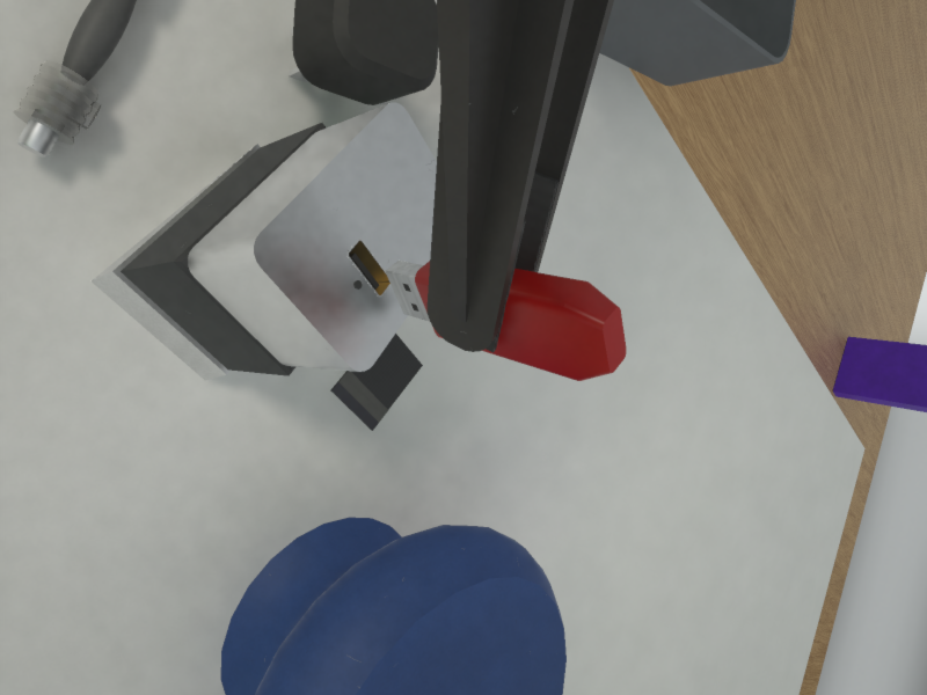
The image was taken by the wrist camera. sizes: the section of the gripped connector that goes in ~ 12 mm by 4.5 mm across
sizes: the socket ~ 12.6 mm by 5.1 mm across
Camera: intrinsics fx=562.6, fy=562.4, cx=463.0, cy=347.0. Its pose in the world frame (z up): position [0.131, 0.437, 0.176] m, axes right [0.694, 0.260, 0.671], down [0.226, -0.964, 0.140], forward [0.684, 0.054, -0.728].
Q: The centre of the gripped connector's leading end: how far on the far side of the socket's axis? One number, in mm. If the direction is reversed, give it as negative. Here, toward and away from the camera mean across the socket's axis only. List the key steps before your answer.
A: Leading end at (400, 287), socket at (370, 268)
Gap along the axis ≈ 4.5 mm
Pushed straight in, it lands at (387, 288)
Its miss has a component of 14.9 px away from the camera
Scale that way ≈ 3.38 px/mm
Offset = 14.9 / 3.38 = 4.4 mm
Answer: 4.4
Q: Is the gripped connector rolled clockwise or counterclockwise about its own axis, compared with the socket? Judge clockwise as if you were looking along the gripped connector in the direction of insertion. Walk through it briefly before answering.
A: Across its leading end, its midline runs from (391, 265) to (409, 308)
Matched to the socket, that would run from (388, 267) to (412, 306)
So it's rolled about 9° clockwise
Answer: Clockwise
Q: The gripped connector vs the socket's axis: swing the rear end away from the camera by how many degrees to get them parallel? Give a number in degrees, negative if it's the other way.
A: 2
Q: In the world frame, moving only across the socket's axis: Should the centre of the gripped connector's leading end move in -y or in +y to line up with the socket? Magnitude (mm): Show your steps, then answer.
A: Move down in the image ≈ -4.8 mm, along [0.38, -0.92, 0.10]
Move away from the camera ≈ -4.4 mm, along [0.92, 0.36, -0.12]
y: -4.8 × -0.92 + -4.4 × 0.36 = 2.8 mm
Answer: +y, 2.8 mm
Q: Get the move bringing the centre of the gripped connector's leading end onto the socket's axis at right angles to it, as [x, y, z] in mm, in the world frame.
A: [-5.9, 2.8, 0.1]
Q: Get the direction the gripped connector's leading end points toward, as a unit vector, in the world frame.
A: [-0.12, 0.07, -0.99]
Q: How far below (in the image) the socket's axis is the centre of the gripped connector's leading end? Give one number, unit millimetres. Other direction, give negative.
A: 4.8
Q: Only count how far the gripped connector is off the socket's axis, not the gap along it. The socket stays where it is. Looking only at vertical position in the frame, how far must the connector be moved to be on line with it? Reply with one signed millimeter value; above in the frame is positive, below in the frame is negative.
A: +4.8 mm
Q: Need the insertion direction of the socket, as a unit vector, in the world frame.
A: [-0.08, -0.14, -0.99]
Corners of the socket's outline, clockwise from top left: (360, 239), (391, 281), (380, 296), (347, 254)
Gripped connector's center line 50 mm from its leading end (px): (596, 336)
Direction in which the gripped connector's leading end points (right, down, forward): [-0.73, -0.23, 0.65]
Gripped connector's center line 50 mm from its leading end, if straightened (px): (605, 273)
